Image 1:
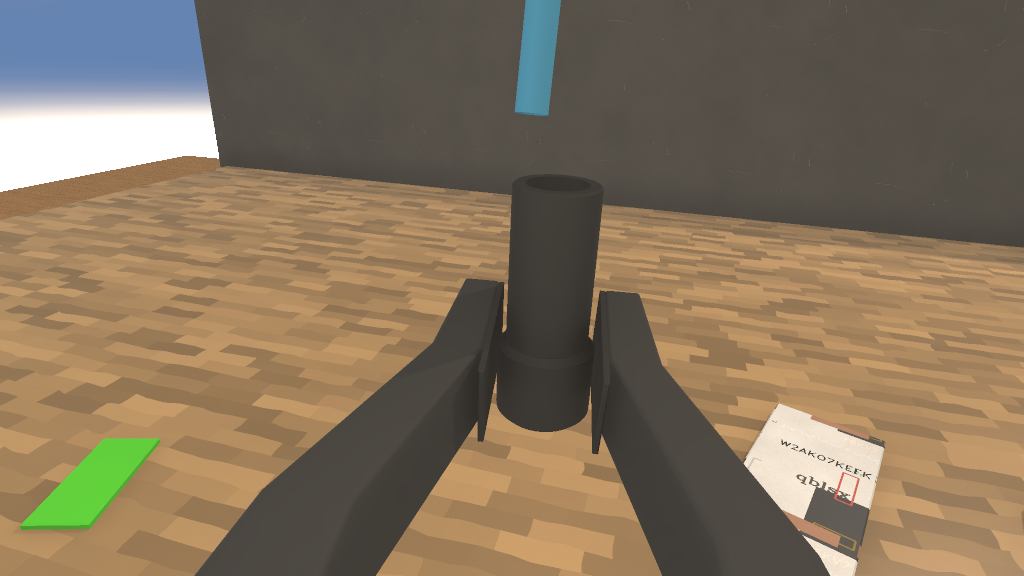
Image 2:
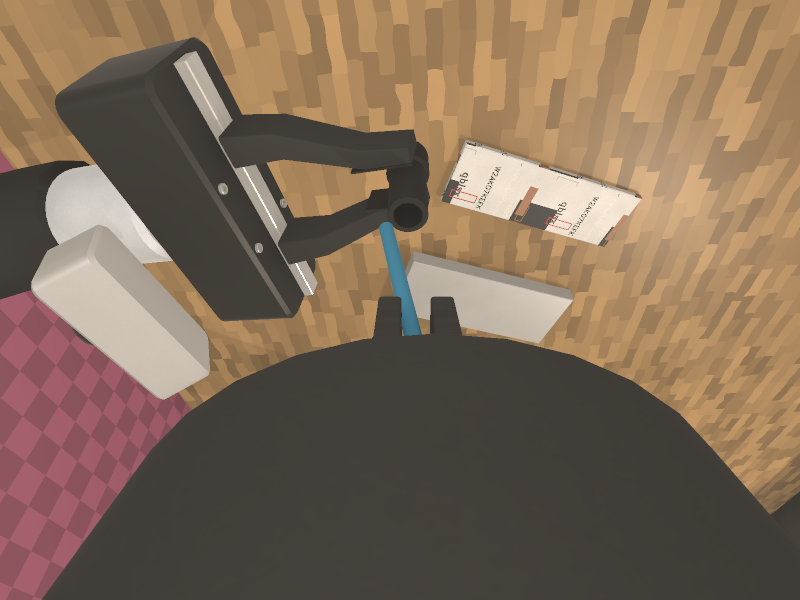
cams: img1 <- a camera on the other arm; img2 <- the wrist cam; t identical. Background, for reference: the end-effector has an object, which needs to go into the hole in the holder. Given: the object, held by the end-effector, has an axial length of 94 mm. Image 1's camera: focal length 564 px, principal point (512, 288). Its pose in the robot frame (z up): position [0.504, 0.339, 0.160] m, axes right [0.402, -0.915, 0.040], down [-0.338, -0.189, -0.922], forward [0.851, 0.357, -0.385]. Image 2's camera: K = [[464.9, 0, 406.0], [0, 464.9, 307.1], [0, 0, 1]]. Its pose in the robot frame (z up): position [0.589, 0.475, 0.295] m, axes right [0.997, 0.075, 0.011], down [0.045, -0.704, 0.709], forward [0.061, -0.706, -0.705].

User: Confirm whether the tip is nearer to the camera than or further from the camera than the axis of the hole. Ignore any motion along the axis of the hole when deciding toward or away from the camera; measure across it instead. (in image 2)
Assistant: Nearer
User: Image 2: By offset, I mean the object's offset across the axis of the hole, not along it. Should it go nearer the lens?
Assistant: No
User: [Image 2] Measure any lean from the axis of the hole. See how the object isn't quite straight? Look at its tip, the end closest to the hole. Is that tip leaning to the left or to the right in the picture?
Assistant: Left
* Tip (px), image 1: (531, 114)
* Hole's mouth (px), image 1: (558, 183)
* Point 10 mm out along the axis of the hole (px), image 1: (562, 125)
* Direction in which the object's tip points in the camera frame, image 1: [-0.10, 0.97, 0.24]
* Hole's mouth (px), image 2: (407, 215)
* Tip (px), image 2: (386, 227)
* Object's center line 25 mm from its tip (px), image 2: (396, 271)
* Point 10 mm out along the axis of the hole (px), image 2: (408, 230)
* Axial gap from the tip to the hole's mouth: 12.4 mm
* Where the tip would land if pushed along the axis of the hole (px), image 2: (387, 209)
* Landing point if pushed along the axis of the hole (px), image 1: (527, 191)
